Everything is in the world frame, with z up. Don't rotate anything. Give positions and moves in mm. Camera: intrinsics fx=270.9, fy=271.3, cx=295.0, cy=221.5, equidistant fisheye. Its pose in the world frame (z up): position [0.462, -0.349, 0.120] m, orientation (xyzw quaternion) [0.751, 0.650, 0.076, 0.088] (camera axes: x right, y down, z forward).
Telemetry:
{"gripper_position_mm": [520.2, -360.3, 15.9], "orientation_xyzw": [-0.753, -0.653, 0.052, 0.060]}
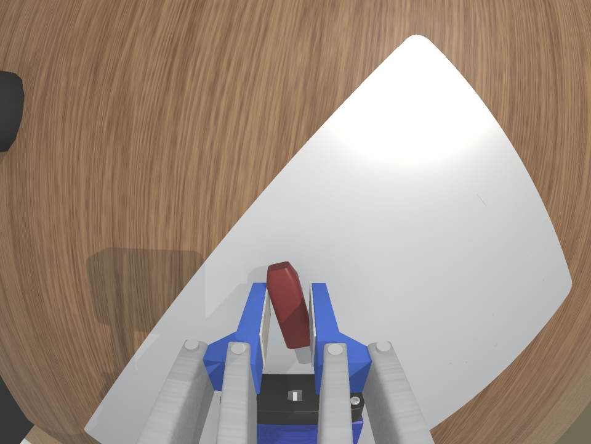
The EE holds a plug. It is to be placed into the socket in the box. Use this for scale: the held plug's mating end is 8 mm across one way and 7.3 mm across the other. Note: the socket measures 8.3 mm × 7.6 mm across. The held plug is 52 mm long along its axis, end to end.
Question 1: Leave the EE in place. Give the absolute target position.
[520.2, -360.3, 15.9]
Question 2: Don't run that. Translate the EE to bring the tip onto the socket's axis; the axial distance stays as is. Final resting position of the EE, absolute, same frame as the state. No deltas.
[519.4, -365.8, 16.1]
